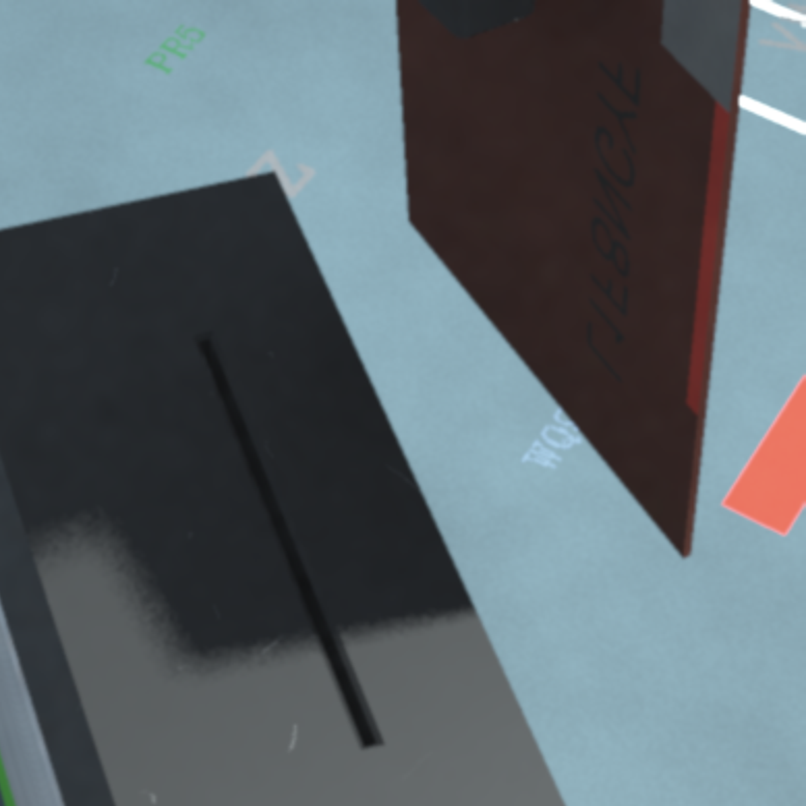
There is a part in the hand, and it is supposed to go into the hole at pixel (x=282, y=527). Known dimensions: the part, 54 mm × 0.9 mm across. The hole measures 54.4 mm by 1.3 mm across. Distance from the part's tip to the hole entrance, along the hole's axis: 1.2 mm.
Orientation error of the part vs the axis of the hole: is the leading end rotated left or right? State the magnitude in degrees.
7 degrees right
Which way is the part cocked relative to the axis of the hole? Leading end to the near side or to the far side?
Far side
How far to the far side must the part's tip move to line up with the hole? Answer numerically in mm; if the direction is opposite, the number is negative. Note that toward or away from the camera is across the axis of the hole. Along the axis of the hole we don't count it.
-23
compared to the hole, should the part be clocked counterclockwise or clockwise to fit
clockwise
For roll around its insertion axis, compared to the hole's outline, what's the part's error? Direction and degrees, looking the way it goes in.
Counterclockwise 10°
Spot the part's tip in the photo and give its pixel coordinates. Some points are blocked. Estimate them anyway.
(541, 379)
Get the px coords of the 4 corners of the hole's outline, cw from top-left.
(201, 344), (213, 341), (374, 732), (361, 736)
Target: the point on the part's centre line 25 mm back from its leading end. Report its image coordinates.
(543, 211)
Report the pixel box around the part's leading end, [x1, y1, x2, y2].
[414, 226, 683, 550]
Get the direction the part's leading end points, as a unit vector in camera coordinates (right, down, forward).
[0.17, 0.51, 0.84]
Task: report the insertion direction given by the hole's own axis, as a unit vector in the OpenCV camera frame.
[0.03, 0.55, 0.84]
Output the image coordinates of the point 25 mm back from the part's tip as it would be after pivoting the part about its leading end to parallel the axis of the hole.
(578, 202)
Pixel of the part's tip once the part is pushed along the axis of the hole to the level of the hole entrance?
(539, 387)
